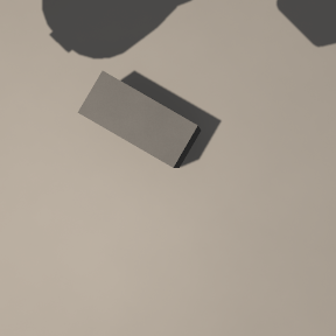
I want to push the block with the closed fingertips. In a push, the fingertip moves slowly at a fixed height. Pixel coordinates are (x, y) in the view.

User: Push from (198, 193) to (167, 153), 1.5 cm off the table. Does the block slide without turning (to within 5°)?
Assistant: Yes
